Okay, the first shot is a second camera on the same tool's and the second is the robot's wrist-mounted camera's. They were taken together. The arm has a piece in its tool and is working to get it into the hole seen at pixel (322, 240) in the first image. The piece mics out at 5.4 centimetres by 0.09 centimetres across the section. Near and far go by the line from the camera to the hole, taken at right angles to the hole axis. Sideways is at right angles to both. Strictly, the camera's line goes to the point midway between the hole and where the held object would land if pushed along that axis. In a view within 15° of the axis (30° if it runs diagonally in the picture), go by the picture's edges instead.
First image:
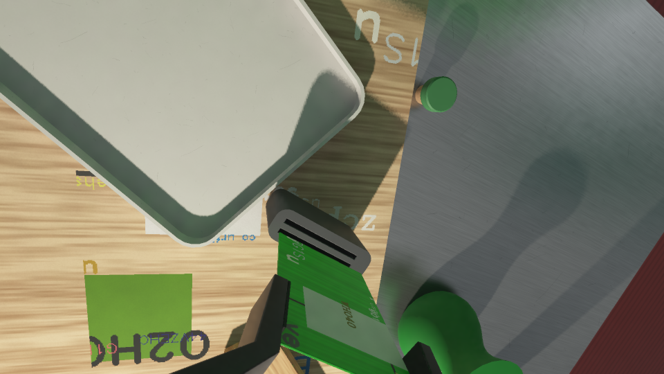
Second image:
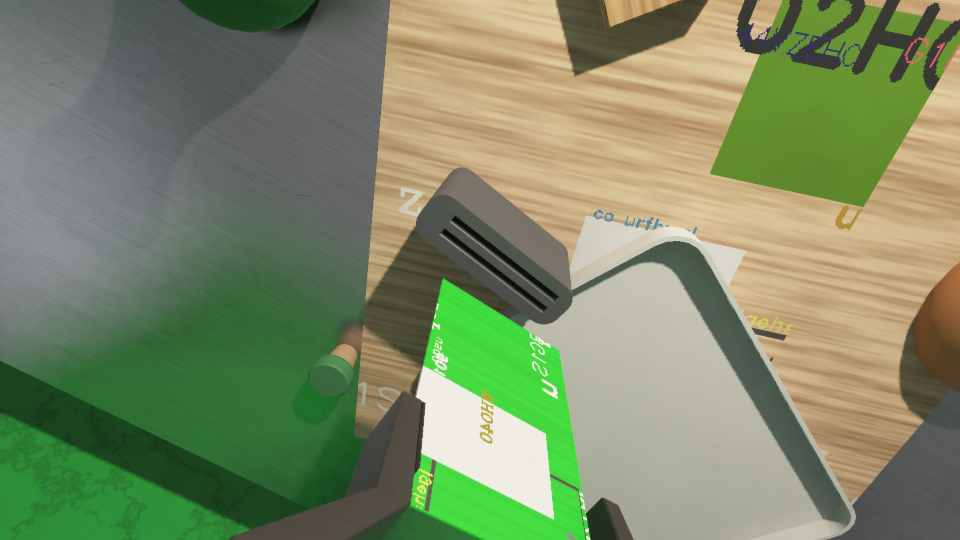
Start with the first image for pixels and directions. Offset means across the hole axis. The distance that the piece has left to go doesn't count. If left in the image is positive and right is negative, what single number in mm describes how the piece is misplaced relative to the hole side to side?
+4 mm

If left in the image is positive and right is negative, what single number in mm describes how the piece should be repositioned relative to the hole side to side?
-4 mm

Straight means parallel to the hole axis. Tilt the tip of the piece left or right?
Left

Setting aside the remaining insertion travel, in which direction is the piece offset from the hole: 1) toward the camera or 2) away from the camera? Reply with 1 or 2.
1

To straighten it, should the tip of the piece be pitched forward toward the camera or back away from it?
The tip should be pitched forward toward the camera.

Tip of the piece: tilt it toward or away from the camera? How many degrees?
Toward, 5°

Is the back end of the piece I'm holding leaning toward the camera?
Yes.

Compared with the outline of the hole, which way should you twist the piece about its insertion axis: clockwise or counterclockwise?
Twist it clockwise.
